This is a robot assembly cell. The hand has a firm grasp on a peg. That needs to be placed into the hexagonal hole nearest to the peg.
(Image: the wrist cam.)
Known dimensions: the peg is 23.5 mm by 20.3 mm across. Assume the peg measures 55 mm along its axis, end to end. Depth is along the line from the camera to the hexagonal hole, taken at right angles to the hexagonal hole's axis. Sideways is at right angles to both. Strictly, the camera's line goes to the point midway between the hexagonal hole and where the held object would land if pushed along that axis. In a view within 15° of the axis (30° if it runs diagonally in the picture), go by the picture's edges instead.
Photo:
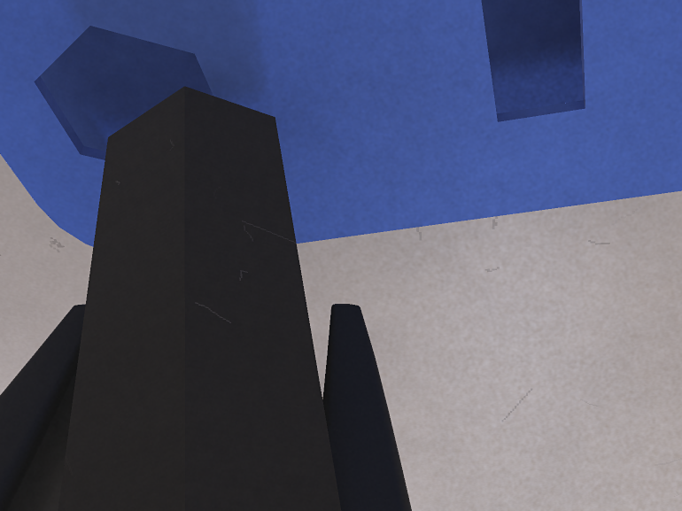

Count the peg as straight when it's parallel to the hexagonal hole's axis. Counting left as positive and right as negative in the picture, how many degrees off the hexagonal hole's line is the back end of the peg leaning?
-8.7°
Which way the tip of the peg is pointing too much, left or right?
It points too much to the left.
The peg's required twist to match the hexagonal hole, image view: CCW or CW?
CCW
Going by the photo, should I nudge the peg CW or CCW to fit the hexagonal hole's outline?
Nudge it 11.3° CCW.
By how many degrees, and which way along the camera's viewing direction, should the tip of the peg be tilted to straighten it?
9.6° toward the camera
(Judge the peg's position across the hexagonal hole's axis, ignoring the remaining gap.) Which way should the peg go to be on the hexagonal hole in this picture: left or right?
left
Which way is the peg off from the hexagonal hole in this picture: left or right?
right
